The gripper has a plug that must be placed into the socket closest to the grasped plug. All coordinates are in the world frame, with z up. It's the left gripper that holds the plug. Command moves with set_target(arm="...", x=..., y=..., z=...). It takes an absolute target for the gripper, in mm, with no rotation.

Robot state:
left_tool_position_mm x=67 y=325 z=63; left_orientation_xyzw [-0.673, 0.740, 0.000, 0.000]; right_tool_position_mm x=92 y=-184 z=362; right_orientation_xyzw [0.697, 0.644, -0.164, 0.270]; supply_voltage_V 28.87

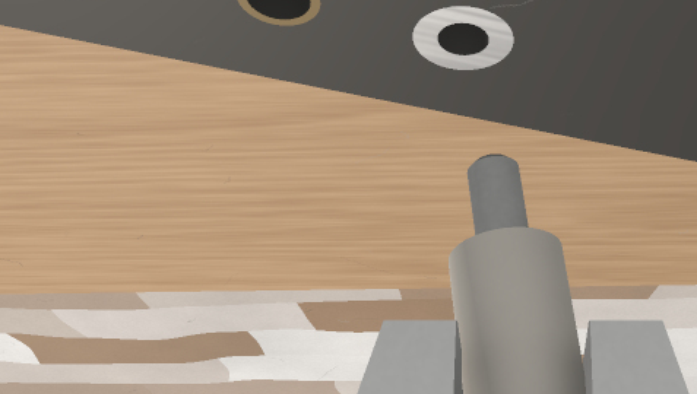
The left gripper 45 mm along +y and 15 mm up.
set_target(arm="left", x=67, y=370, z=78)
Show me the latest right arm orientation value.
[0.697, 0.644, -0.164, 0.270]
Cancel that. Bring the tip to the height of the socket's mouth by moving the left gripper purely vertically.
set_target(arm="left", x=67, y=325, z=47)
